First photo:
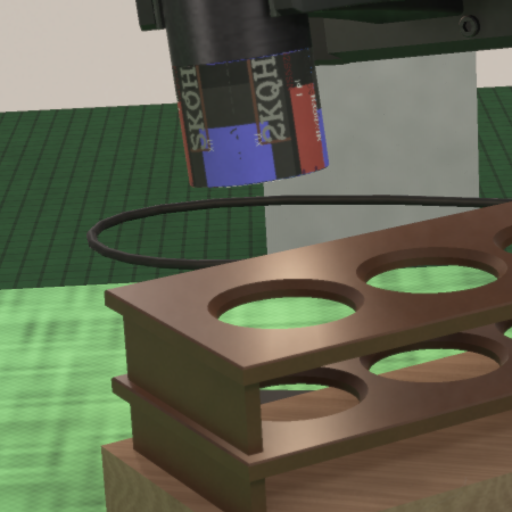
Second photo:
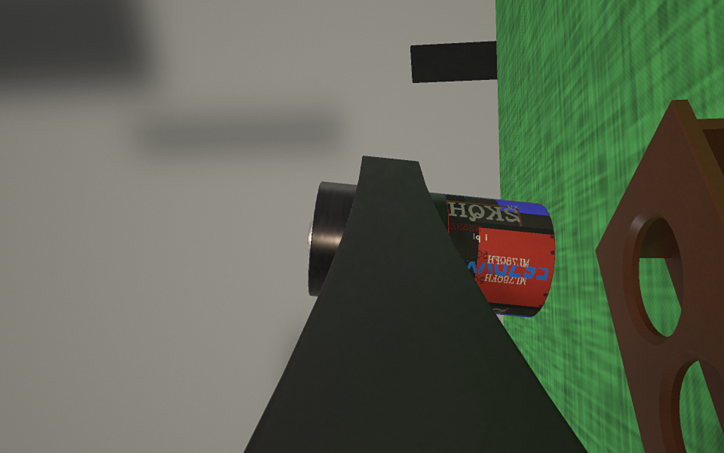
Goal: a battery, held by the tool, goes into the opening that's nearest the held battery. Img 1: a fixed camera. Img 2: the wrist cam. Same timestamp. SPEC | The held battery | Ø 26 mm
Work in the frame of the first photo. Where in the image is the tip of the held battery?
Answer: (259, 176)
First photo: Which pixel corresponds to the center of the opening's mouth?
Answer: (286, 302)
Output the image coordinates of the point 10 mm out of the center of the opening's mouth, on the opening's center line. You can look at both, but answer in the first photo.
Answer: (283, 252)
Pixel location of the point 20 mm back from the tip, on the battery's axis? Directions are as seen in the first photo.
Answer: (243, 68)
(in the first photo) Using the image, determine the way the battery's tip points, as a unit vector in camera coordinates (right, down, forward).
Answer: [0.14, 0.97, 0.17]
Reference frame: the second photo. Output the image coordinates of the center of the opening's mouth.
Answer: (648, 276)
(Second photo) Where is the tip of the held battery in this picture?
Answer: (532, 260)
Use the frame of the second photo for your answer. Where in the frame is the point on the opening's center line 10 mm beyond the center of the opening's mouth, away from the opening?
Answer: (601, 276)
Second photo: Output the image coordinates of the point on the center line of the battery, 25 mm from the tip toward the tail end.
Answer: (424, 249)
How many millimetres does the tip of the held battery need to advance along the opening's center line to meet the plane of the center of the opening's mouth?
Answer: 24.8 mm
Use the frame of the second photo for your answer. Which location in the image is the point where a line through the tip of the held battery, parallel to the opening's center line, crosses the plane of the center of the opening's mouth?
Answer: (648, 260)
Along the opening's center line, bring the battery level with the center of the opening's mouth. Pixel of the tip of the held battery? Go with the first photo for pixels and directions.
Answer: (266, 303)
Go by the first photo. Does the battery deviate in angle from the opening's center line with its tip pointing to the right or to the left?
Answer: right
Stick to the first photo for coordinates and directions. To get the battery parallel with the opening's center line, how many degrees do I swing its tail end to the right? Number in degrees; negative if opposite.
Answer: 5
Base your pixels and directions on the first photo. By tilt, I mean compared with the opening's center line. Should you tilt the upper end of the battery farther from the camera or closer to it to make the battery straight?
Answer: closer
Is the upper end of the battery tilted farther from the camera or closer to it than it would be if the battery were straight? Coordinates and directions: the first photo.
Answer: farther
